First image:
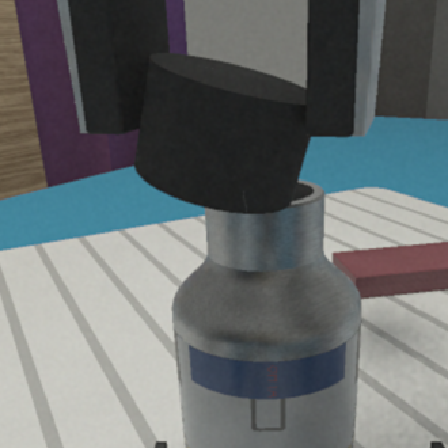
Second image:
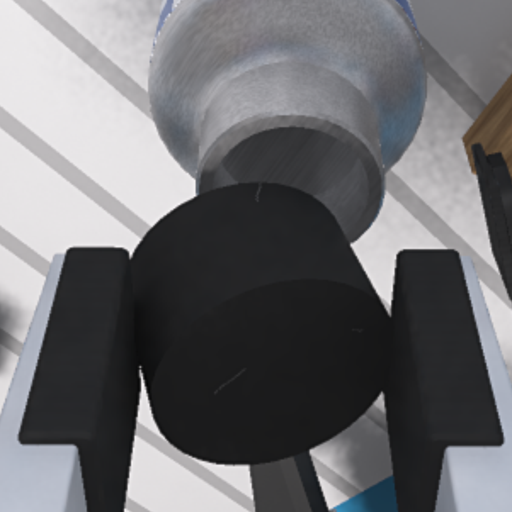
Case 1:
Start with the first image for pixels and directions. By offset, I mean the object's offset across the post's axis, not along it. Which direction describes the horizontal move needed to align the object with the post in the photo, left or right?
Right
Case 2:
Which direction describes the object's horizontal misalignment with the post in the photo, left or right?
Left
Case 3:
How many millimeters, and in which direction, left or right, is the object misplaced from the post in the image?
11 mm, left
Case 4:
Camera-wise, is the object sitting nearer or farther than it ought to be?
nearer
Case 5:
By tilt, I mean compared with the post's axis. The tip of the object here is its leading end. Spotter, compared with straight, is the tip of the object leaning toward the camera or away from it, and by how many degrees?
Away from the camera, 5°
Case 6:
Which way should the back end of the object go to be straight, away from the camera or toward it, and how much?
Away from the camera, 5 degrees.
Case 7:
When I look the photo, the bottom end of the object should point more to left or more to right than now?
right
